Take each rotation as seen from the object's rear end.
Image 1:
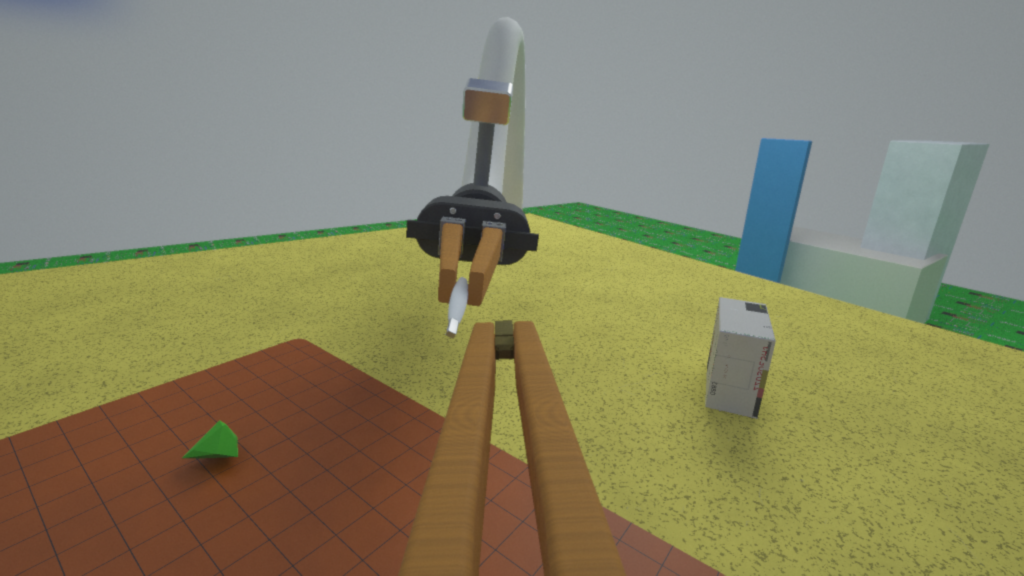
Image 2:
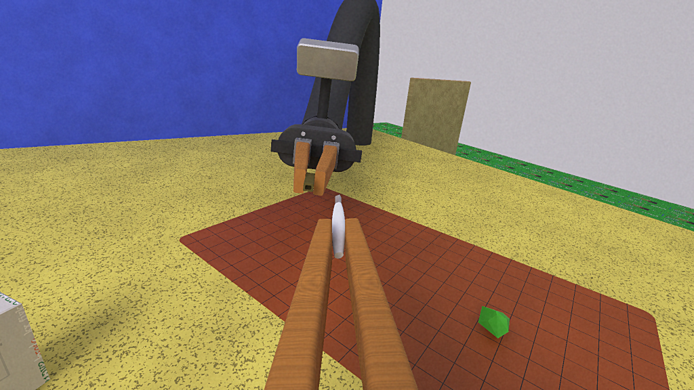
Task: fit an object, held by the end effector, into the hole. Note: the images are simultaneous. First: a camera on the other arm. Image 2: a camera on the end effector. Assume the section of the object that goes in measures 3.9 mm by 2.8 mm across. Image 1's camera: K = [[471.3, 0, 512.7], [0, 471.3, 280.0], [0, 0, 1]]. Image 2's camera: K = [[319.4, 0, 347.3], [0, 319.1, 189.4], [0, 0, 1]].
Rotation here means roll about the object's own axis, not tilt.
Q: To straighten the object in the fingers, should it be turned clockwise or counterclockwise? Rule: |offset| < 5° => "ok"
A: clockwise

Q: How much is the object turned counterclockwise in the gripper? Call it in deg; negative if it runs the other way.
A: +23
